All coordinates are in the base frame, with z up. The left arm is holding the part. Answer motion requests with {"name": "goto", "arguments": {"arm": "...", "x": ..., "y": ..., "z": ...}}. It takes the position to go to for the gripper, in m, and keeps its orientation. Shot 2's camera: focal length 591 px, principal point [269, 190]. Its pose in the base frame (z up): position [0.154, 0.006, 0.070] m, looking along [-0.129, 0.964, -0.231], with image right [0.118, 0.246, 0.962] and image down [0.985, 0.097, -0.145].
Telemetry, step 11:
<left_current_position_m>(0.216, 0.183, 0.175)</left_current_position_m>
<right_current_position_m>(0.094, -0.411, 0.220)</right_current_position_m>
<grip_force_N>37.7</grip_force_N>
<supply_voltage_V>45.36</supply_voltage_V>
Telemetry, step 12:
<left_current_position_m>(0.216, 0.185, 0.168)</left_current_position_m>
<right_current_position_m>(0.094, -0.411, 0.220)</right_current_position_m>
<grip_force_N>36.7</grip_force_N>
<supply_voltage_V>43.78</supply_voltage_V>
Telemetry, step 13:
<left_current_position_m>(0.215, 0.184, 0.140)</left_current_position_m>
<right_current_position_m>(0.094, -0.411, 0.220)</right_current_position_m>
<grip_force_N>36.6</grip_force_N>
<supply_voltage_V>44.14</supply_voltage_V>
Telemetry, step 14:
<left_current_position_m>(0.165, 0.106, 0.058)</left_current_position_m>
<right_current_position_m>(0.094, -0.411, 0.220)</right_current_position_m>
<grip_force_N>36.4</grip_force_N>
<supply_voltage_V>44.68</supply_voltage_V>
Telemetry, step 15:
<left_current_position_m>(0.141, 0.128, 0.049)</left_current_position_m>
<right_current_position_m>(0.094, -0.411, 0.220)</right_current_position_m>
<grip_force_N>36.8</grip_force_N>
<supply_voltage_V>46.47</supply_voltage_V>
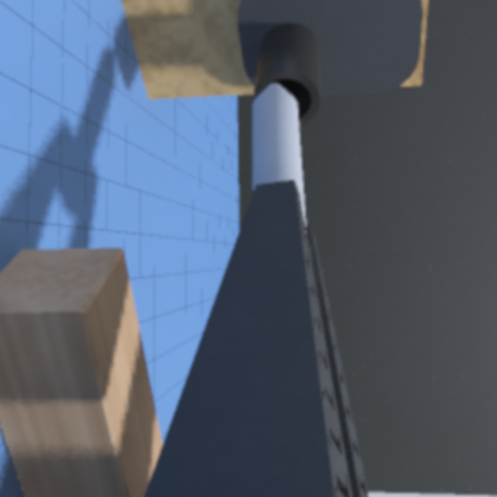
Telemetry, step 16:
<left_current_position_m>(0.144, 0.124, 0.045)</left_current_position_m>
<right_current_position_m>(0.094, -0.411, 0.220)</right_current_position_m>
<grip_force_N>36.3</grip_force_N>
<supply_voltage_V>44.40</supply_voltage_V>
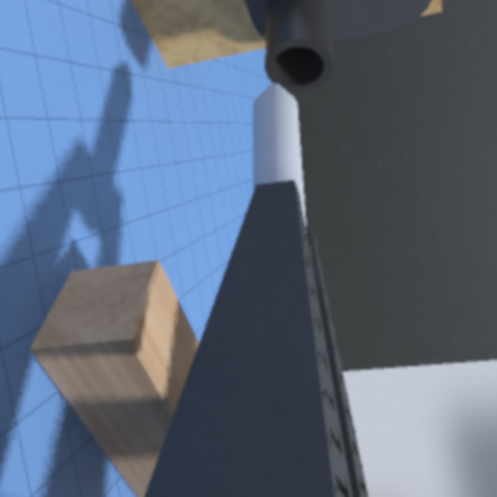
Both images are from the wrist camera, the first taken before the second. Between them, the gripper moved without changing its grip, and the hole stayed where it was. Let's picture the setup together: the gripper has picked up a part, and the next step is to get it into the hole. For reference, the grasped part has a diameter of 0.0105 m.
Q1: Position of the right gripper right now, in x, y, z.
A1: (0.094, -0.411, 0.220)

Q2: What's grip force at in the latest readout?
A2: 36.3 N

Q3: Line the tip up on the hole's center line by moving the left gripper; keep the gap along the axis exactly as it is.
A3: {"name": "goto", "arguments": {"arm": "left", "x": 0.144, "y": 0.124, "z": 0.051}}
